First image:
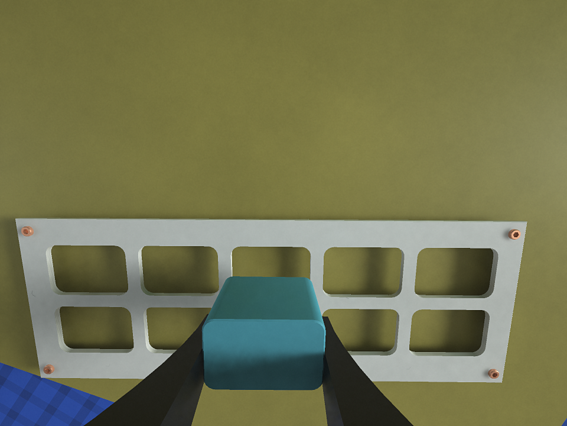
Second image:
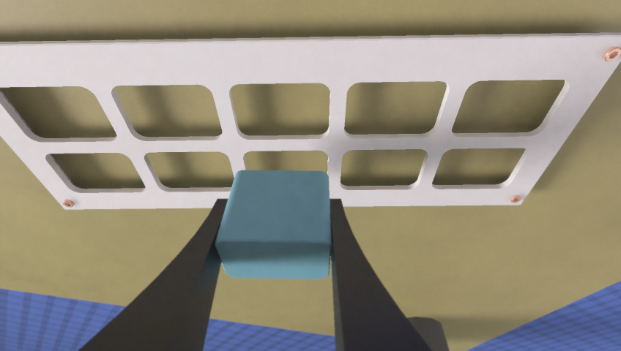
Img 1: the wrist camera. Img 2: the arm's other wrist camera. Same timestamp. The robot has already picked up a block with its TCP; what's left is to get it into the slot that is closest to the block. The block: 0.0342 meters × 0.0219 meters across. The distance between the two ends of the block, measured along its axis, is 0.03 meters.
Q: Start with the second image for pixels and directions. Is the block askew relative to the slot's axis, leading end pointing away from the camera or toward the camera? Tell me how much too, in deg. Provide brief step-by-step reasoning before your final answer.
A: Leading end at (283, 190)
30 mm back along its center line: (275, 260)
If it were straight, that would be at (277, 260)
The difference has a component of 0.3 px away from the camera
At about 1.73 px/mm, that's 0.3 / 1.73 = 0.2 mm
Its back end leans asin(0.2 / 30) = 0° that way
=> 0°
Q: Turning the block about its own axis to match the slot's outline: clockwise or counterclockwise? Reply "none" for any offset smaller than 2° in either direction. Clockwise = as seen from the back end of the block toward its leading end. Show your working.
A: Across its leading end, its midline runs from (240, 190) to (326, 191)
Matched to the slot, that would run from (240, 190) to (326, 190)
So it's rolled about 1° clockwise
=> none
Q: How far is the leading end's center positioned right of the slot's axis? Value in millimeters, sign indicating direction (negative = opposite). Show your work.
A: Leading end at (283, 190), slot at (286, 172)
Gap along the axis ≈ 17.2 mm
Pushed straight in, it lands at (286, 161)
Its miss has a component of 1.7 px left
Scale that way ≈ 2.32 px/mm
Offset = 1.7 / 2.32 = 0.7 mm
=> -0.7
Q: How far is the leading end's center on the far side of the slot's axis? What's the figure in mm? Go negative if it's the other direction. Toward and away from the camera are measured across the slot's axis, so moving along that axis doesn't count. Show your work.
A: The second image: leading end at (283, 190), slot at (286, 172)
The first image: leading end at (268, 302), slot at (270, 272)
Let g be the gap along the axis, d the offset away from the second image's camera, and s the offset to the right in the second image
s ≈ -0.7 mm
In the second image it looks 7.3 mm out along the axis: 0.67 g + 0.74 d = 7.3
In the first image it looks 11.8 mm out along the axis: 0.37 g - 0.93 d = 11.8
Solving: g = 17.3 mm, d = -5.8 mm
=> -5.8
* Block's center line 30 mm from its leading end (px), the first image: (263, 355)
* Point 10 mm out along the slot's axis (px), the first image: (269, 281)
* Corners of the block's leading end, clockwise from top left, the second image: (235, 169), (327, 171), (325, 209), (244, 208)
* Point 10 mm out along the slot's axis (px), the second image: (285, 188)
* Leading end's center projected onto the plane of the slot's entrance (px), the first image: (270, 284)
